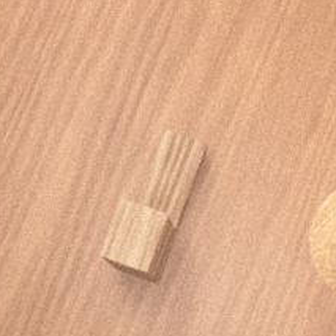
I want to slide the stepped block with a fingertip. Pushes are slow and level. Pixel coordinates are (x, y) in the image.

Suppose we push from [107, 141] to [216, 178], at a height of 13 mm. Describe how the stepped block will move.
It slides, and turns clockwise by about 45° (seen from above).
